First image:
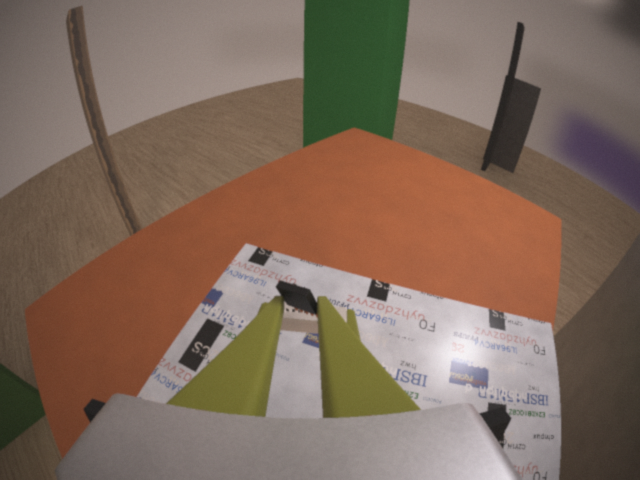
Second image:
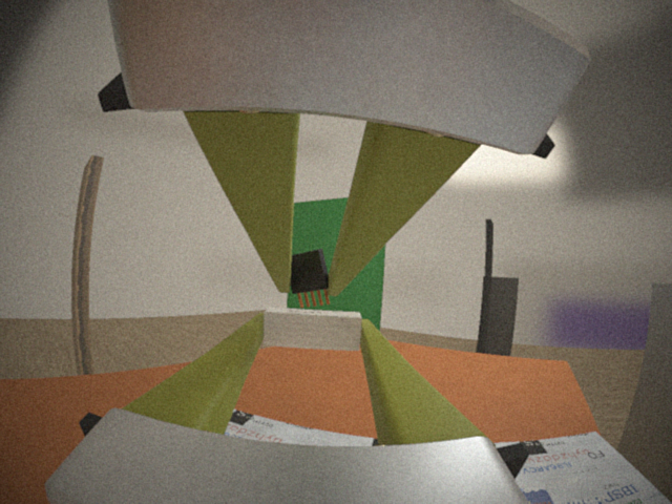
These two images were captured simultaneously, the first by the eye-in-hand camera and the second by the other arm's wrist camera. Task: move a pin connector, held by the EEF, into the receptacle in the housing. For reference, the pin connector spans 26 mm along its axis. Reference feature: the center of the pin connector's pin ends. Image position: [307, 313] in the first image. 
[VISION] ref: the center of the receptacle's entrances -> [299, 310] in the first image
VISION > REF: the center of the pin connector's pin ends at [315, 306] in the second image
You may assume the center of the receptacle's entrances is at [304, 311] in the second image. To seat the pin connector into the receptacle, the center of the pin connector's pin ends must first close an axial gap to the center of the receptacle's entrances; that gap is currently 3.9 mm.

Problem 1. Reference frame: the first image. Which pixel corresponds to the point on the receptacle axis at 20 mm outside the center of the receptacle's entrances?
[297, 292]

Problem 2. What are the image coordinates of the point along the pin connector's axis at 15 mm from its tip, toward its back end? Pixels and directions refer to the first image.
[298, 299]

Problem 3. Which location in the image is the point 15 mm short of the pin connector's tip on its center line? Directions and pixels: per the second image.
[307, 275]

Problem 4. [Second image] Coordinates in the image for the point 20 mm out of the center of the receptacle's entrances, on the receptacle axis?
[306, 270]

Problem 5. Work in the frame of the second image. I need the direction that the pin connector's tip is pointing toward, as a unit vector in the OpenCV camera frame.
[0.22, 0.98, 0.03]

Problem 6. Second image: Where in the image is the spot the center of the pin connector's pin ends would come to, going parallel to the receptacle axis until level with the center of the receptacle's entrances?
[314, 314]

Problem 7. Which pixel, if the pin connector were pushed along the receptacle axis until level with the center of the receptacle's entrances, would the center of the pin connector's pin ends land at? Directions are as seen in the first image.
[307, 316]

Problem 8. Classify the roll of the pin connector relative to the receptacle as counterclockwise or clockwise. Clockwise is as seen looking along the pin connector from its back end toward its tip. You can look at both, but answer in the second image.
Clockwise

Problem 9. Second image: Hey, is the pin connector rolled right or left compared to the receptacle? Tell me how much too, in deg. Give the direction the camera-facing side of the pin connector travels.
22.9 degrees left

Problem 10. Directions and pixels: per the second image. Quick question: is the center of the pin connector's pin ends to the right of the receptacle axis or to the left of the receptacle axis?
Right

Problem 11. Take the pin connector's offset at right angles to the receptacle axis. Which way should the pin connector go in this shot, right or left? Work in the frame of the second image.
It should go left.

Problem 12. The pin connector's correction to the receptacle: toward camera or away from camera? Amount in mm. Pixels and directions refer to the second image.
Away from camera, 3.6 mm.

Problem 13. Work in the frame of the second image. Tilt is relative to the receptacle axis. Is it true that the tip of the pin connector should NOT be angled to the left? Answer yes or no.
no

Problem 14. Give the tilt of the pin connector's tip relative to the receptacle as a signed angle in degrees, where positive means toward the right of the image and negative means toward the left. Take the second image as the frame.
+15.8°

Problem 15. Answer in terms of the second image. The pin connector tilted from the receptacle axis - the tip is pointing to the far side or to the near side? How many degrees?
1.4 degrees to the near side

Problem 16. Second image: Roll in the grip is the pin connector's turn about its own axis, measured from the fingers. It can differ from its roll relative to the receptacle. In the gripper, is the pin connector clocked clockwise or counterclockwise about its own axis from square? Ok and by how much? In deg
28.8 degrees clockwise

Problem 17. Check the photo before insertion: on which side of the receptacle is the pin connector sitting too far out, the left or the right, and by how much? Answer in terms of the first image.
The right, 4.3 mm

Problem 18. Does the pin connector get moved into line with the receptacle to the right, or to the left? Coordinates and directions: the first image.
left

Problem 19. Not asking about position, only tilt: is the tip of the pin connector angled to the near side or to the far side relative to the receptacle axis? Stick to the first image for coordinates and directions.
Near side

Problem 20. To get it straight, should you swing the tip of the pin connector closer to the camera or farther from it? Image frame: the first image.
farther
